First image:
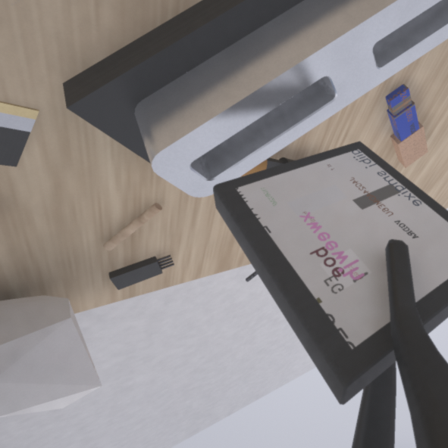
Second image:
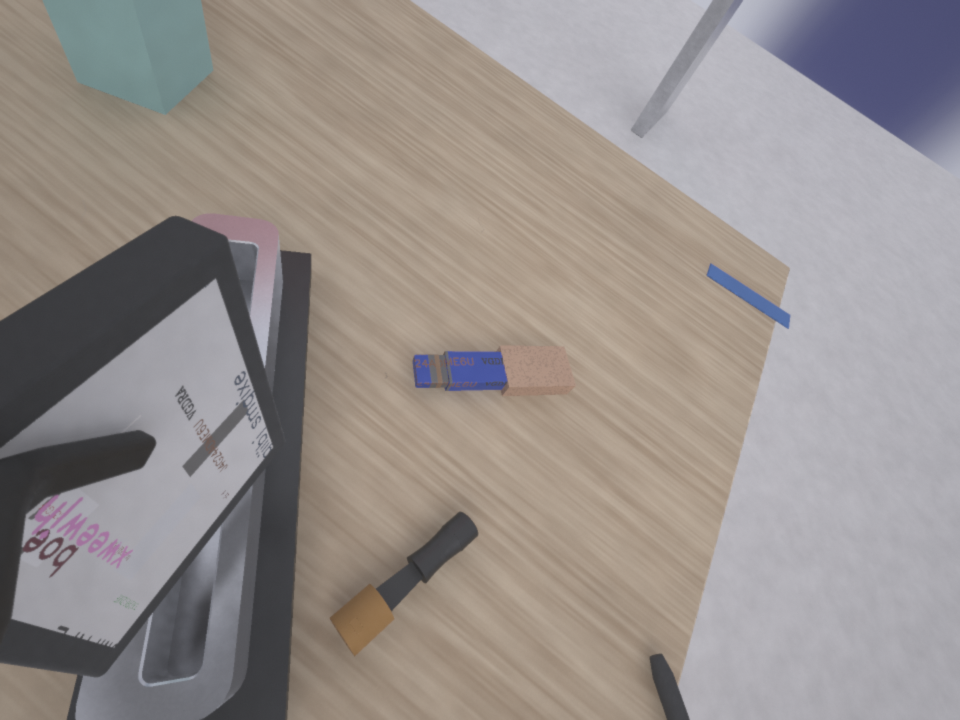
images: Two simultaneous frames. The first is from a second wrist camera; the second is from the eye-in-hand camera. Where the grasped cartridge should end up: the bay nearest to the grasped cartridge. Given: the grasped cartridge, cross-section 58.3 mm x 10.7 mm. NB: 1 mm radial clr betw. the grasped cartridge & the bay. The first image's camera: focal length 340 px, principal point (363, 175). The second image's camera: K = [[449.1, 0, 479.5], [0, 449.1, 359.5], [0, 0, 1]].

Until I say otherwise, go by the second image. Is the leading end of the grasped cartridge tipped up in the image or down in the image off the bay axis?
down
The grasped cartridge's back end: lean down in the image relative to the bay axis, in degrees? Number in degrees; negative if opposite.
-7
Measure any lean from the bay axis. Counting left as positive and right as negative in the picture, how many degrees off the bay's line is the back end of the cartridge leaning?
6°
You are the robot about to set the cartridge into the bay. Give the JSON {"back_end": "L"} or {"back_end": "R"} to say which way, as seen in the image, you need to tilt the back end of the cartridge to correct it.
{"back_end": "R"}
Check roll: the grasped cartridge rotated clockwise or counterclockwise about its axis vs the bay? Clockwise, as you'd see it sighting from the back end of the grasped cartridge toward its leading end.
clockwise
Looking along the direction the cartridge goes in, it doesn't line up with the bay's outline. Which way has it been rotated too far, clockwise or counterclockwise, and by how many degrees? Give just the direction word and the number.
clockwise 31
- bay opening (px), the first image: (267, 129)
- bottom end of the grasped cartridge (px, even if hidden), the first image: (296, 171)
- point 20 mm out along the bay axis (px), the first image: (289, 163)
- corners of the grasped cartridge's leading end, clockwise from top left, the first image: (213, 185), (360, 141), (356, 160), (217, 208)
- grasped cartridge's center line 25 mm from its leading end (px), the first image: (336, 213)
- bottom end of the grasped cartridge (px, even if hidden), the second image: (191, 529)
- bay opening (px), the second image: (191, 546)
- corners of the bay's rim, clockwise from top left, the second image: (184, 440), (232, 439), (200, 675), (138, 686)
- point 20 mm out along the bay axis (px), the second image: (172, 533)
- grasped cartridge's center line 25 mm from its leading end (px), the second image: (153, 488)
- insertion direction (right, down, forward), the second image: [-0.30, 0.49, 0.82]
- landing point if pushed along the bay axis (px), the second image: (208, 543)
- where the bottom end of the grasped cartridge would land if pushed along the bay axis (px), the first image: (273, 135)
